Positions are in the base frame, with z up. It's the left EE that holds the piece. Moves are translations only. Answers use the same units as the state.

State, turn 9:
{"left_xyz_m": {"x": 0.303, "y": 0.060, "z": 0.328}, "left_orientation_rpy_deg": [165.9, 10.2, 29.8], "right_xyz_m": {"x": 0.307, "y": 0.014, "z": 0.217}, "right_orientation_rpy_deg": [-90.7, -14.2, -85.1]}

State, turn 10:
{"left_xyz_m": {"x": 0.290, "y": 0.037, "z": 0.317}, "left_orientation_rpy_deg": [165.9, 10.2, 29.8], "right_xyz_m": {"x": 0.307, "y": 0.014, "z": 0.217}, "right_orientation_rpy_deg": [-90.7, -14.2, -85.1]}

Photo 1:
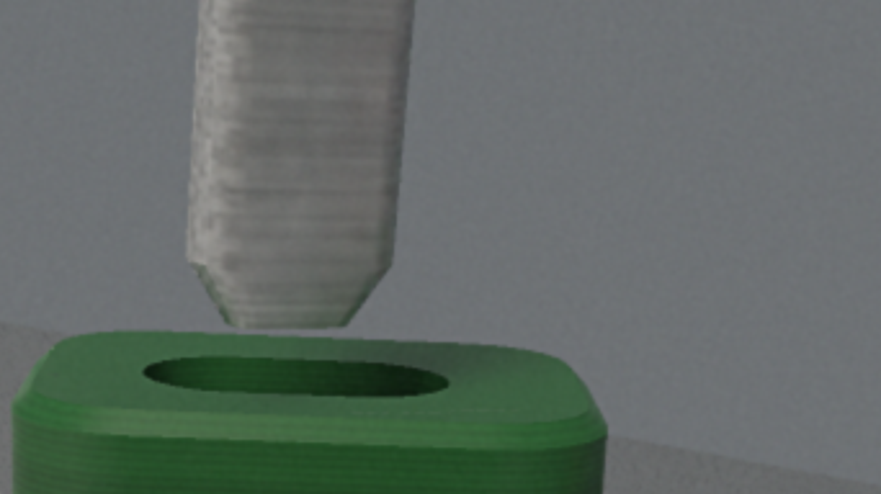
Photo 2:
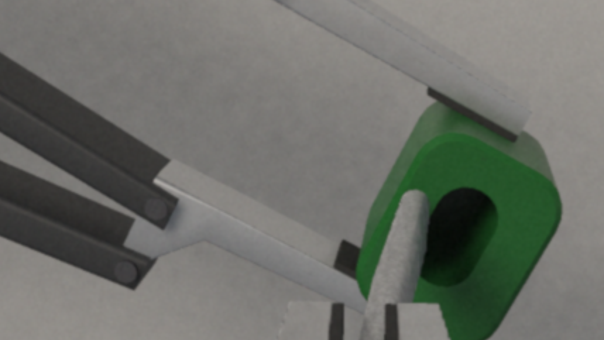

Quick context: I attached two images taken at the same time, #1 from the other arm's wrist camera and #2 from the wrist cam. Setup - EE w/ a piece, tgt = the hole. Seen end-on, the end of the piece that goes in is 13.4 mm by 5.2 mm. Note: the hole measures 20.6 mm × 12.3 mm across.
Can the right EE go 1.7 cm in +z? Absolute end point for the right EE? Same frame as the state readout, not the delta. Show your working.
Now at {"x": 0.307, "y": 0.014, "z": 0.217}
Move by {"x": 0.000, "y": 0.000, "z": 0.017}
x: 0.307 + 0.000 = 0.307
y: 0.014 + 0.000 = 0.014
z: 0.217 + 0.017 = 0.234
=> {"x": 0.307, "y": 0.014, "z": 0.234}
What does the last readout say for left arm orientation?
[165.9, 10.2, 29.8]
